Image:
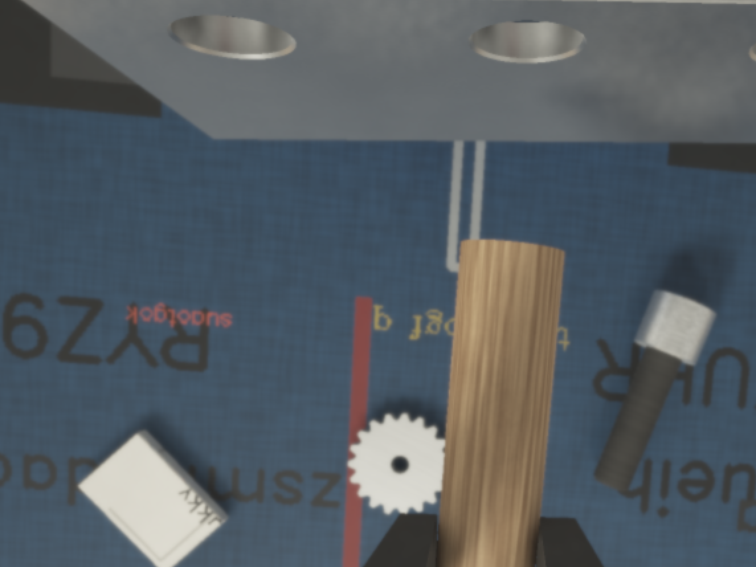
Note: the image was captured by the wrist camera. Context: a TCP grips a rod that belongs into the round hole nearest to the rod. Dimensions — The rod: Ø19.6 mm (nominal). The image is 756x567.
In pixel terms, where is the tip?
(513, 247)
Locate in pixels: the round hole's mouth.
(527, 43)
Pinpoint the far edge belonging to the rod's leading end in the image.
(513, 253)
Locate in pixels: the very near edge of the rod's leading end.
(512, 241)
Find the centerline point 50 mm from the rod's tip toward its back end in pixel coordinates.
(490, 509)
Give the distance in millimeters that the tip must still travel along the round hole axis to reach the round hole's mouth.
36 mm
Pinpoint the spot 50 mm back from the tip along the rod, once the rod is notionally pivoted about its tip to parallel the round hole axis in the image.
(516, 509)
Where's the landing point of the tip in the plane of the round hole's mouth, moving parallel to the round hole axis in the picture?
(510, 47)
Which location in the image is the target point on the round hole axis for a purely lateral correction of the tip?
(529, 246)
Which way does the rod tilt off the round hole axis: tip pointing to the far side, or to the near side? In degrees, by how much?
0°
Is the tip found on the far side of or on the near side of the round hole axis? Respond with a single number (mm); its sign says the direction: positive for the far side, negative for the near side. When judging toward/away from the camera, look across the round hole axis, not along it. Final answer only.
2
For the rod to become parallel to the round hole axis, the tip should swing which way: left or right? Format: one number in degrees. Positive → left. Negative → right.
6
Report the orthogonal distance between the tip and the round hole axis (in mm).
4 mm
